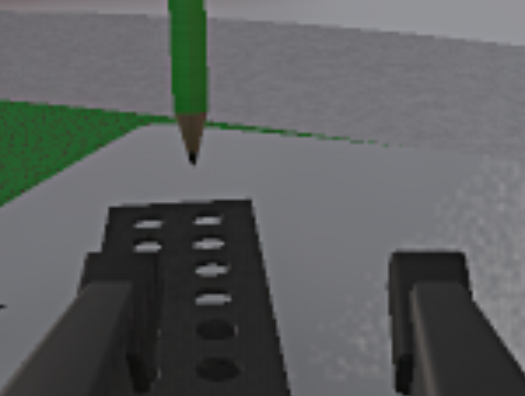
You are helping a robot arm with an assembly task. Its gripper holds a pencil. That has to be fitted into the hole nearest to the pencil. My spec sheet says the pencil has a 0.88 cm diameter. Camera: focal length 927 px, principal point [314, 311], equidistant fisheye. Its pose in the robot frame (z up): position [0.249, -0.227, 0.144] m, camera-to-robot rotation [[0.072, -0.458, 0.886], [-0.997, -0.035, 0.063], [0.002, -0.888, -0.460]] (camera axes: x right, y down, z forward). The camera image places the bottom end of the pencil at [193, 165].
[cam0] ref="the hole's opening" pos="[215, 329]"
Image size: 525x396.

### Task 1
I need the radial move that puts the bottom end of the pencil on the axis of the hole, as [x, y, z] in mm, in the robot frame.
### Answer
[1.6, -2.9, 0.0]
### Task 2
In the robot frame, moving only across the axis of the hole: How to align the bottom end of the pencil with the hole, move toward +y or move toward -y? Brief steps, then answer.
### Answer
Move to the right ≈ 3.2 mm, along [0.20, -0.98, 0.00]
Move further from the camera ≈ 1.0 mm, along [0.98, 0.20, 0.00]
y: 3.2 × -0.98 + 1.0 × 0.2 = -2.9 mm
Final answer: -y
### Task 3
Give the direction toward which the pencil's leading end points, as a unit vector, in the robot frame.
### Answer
[0.00, 0.00, -1.00]
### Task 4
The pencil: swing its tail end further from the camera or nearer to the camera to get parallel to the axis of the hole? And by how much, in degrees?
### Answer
0°
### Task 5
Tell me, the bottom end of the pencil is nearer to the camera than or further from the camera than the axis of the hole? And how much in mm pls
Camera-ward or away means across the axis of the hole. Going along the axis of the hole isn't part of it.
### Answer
1.0 mm nearer
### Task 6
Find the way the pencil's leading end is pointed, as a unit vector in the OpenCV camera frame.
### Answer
[0.00, 0.89, 0.46]
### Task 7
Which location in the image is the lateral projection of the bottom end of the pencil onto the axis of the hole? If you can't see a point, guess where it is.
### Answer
[207, 163]
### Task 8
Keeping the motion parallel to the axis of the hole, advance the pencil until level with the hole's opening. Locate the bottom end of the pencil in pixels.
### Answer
[202, 332]
